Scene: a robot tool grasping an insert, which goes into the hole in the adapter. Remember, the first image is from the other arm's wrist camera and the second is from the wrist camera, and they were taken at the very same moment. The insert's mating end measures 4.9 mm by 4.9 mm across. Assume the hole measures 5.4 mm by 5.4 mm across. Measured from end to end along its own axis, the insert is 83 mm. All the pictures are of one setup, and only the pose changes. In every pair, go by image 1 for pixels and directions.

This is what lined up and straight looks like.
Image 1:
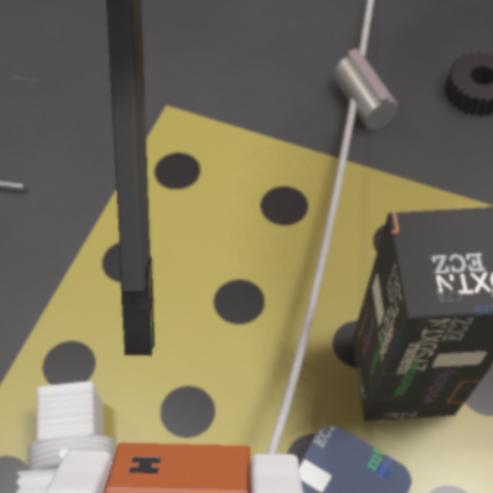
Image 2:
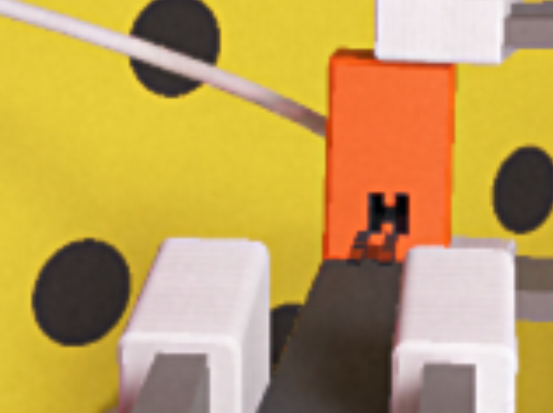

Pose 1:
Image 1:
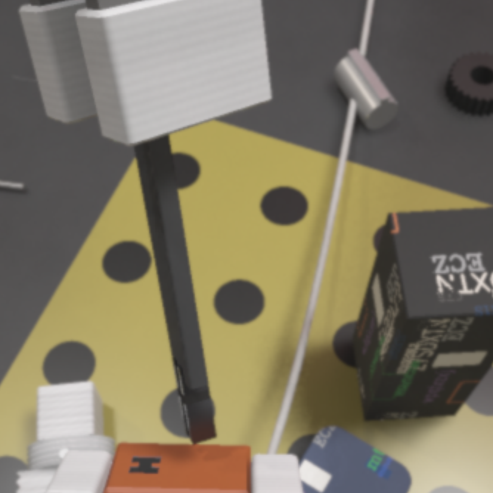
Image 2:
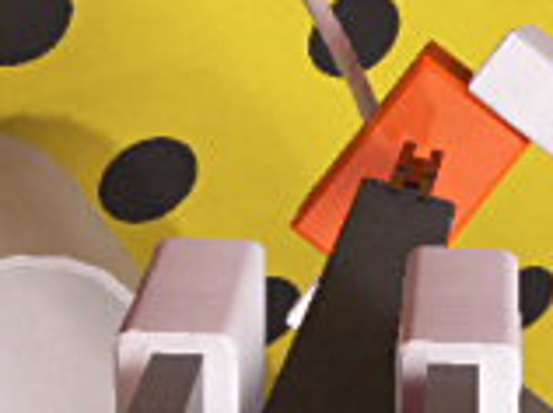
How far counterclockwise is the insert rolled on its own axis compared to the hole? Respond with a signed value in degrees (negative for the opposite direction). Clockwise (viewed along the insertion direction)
+22.0
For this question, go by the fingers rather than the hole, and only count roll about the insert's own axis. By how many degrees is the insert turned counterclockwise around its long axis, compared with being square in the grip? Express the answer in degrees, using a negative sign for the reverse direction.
-13.7
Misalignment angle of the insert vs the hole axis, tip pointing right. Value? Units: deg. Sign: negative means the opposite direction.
+7.9
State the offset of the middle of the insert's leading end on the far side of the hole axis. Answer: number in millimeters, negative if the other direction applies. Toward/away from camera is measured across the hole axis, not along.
+0.2
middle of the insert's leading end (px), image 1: (201, 435)
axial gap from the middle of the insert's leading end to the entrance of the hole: 6.1 mm

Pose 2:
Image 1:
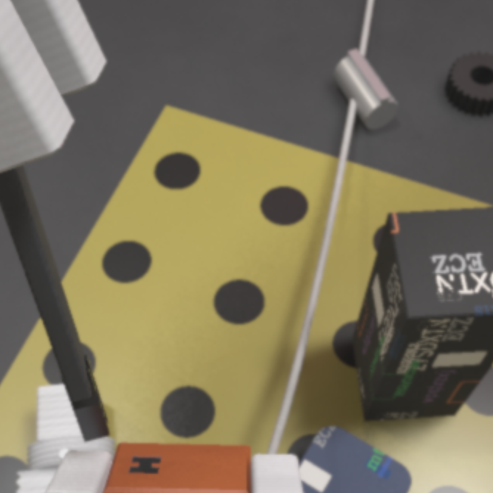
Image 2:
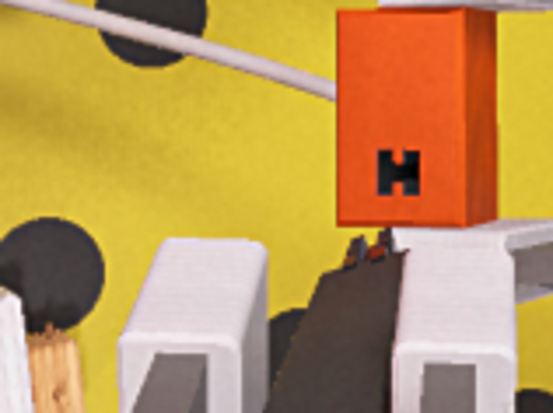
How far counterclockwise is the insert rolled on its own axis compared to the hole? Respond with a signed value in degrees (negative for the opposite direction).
+14.7
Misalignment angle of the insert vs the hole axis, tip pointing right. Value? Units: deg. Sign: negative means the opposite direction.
+9.7
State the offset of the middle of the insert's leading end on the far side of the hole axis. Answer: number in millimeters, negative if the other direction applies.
+1.9
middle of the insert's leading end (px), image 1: (96, 430)
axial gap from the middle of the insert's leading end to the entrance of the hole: 7.4 mm
